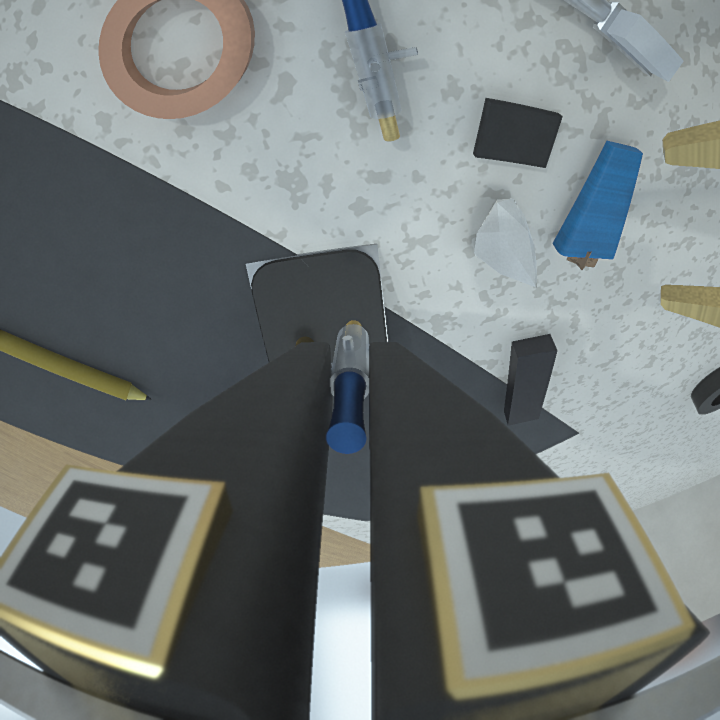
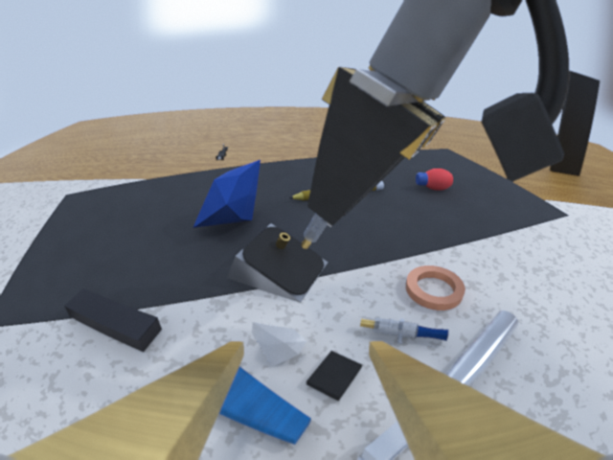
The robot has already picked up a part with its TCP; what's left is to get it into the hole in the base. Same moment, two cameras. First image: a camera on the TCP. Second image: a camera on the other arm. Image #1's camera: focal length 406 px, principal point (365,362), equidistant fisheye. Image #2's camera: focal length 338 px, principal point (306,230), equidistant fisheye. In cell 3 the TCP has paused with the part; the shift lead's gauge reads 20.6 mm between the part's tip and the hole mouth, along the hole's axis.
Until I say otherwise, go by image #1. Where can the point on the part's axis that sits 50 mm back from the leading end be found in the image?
(346,430)
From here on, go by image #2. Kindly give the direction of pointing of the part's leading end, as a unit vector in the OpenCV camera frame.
[-0.41, 0.70, 0.59]
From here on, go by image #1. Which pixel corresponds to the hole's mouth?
(302,356)
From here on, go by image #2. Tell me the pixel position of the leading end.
(304,246)
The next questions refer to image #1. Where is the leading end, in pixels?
(353,327)
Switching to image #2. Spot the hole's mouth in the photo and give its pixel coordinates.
(285,236)
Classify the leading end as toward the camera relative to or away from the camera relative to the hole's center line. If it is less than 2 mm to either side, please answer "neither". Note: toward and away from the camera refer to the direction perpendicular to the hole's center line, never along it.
toward
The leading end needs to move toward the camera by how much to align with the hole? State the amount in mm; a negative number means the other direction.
-23.4
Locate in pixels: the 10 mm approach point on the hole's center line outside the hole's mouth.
(290,226)
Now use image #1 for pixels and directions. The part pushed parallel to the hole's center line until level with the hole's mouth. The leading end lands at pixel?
(353,304)
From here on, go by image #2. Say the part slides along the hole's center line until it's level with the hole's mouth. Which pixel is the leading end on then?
(292,267)
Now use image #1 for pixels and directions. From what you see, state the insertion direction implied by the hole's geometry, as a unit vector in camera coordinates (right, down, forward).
[-0.03, -0.47, 0.88]
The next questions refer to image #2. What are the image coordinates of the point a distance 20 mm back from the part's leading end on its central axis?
(318,222)
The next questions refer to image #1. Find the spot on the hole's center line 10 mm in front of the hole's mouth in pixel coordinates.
(299,369)
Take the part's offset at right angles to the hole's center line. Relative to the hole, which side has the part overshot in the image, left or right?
Right
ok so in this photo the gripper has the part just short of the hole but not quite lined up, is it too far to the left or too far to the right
too far to the right
